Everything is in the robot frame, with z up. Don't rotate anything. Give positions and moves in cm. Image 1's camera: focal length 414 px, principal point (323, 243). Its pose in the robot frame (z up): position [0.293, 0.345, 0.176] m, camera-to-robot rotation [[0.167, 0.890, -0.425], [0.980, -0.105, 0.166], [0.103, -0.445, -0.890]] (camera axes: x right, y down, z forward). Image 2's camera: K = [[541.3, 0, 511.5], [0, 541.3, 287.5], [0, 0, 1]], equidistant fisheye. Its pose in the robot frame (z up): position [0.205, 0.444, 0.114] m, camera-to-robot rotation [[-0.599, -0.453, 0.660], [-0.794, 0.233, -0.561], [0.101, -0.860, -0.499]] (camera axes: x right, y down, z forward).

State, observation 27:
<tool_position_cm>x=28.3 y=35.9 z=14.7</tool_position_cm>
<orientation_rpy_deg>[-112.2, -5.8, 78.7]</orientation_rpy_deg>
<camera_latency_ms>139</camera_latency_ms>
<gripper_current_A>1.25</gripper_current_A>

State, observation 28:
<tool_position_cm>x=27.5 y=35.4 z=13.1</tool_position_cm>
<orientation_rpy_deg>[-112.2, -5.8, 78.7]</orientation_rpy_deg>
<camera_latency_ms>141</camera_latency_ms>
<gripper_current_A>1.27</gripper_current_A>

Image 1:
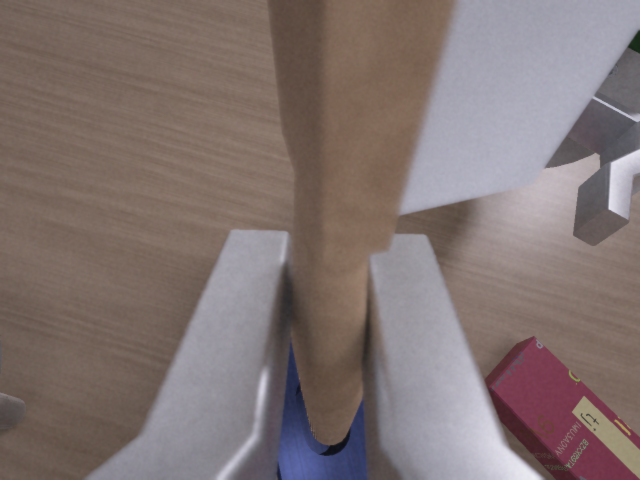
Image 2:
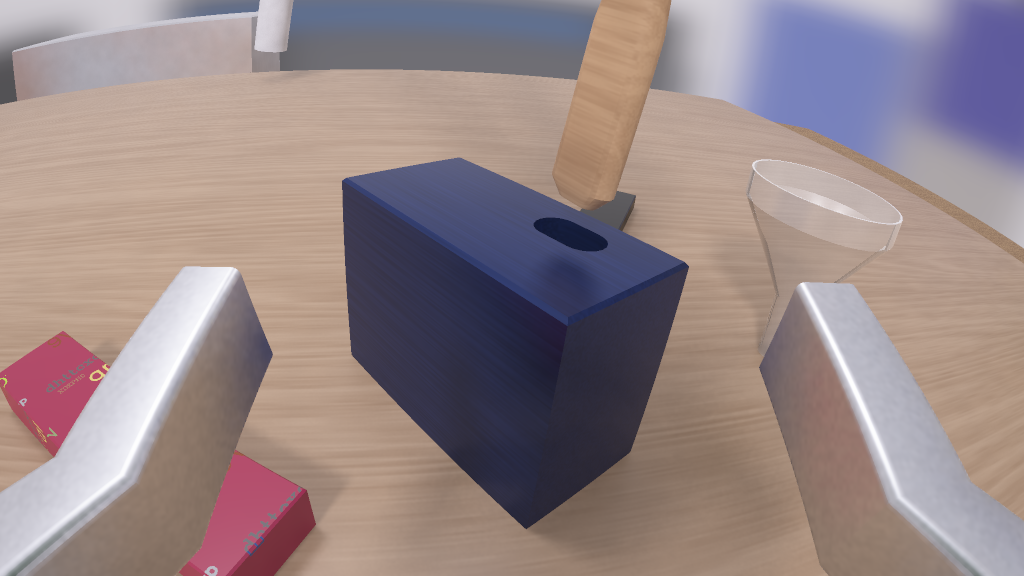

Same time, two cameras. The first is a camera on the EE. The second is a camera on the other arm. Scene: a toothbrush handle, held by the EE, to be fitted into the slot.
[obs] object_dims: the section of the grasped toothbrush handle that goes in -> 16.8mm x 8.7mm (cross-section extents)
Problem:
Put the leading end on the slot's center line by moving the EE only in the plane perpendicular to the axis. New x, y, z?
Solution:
x=27.5 y=35.4 z=13.1
